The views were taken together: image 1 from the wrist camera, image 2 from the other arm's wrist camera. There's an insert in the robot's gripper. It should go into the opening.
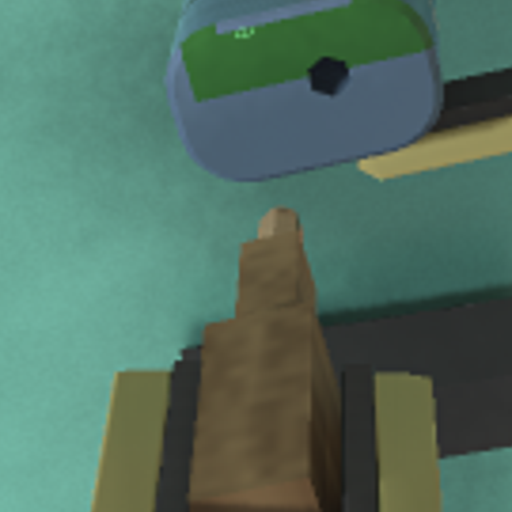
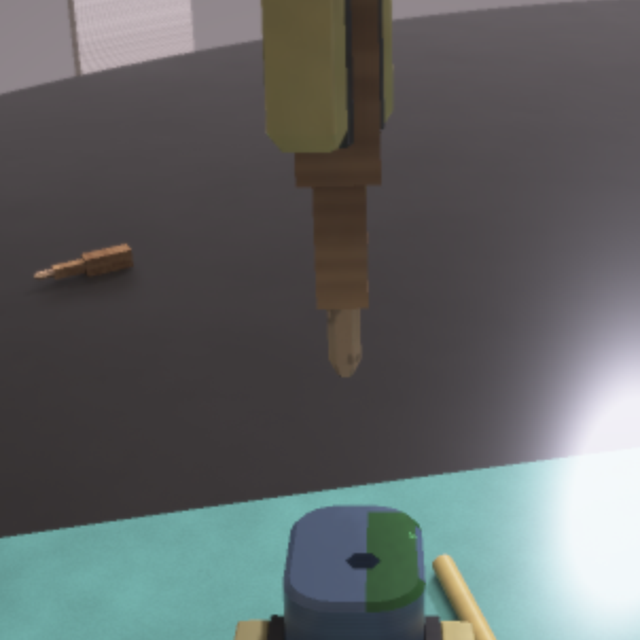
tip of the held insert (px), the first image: [281, 214]
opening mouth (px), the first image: [329, 76]
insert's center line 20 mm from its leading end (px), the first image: [275, 340]
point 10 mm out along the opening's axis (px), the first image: [327, 120]
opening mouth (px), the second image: [363, 560]
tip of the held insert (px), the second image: [345, 374]
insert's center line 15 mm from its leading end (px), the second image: [341, 250]
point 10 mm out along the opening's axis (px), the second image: [362, 487]
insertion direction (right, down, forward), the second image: [-0.01, 0.88, 0.47]
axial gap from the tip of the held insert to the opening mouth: 22.7 mm
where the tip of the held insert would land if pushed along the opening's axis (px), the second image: [346, 543]
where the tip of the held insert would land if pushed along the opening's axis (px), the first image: [291, 105]
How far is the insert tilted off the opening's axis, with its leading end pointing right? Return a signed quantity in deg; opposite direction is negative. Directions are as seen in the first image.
-1
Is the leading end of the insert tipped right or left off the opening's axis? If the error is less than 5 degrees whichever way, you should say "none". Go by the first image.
none
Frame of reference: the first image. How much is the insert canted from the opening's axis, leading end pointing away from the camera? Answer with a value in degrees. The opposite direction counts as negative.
-1
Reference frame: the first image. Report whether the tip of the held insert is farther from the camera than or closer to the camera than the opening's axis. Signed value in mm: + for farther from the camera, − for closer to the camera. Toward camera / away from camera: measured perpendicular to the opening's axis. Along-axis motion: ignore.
3.3
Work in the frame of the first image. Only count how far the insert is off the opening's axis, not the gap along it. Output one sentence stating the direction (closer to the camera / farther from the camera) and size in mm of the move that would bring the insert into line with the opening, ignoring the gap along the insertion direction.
Move it 3.3 mm closer to the camera.
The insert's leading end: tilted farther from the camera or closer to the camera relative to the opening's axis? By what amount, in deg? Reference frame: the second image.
1 degree farther
